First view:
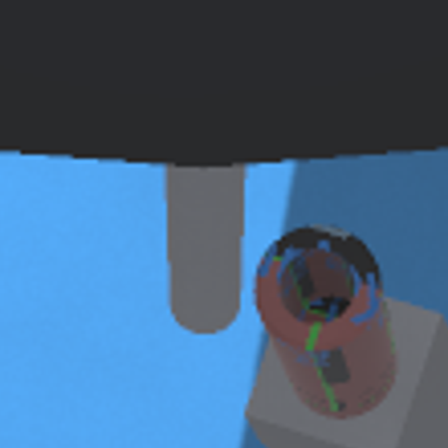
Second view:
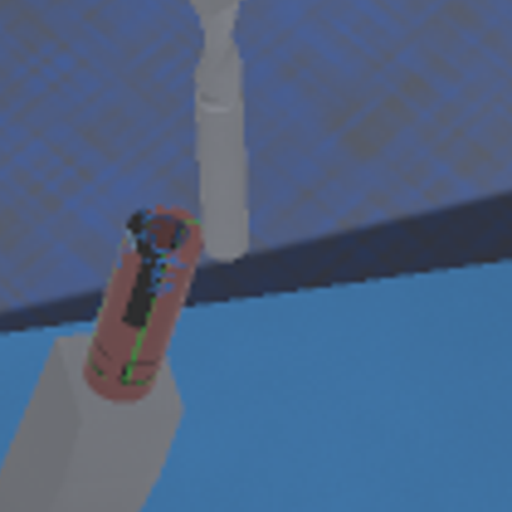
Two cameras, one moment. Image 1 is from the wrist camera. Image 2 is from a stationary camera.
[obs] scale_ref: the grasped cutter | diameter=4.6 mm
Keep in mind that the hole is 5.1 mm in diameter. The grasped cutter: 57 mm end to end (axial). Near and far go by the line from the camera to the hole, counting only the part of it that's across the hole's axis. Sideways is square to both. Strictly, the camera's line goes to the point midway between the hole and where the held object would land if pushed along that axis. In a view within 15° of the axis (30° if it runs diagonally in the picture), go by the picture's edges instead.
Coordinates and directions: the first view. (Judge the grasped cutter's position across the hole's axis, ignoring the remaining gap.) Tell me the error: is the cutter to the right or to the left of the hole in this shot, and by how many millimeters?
To the left, 6.9 millimeters

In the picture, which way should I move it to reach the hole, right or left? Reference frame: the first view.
right

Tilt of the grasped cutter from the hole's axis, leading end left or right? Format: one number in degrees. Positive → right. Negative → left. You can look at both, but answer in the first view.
-7

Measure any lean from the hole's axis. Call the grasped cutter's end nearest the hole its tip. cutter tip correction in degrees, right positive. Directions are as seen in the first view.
7

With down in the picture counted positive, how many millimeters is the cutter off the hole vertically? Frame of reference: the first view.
2.0 mm

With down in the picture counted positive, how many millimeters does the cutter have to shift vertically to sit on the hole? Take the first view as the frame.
-2.0 mm

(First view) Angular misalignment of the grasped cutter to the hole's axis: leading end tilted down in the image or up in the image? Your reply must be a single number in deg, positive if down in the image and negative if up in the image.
12

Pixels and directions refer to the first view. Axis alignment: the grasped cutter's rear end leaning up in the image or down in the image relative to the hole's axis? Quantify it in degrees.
up, 12°
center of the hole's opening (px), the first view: [316, 286]
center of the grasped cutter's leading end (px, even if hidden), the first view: [205, 304]
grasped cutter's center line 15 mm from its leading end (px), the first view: [205, 196]
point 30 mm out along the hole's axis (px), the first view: [275, 159]
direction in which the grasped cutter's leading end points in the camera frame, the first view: [0.00, 0.28, 0.96]
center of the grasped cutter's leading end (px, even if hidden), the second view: [226, 246]
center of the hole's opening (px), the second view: [165, 232]
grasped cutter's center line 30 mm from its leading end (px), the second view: [217, 61]
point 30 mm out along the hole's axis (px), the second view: [226, 46]
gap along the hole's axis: 4.3 mm
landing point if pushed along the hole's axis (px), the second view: [217, 270]
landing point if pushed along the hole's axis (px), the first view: [212, 318]
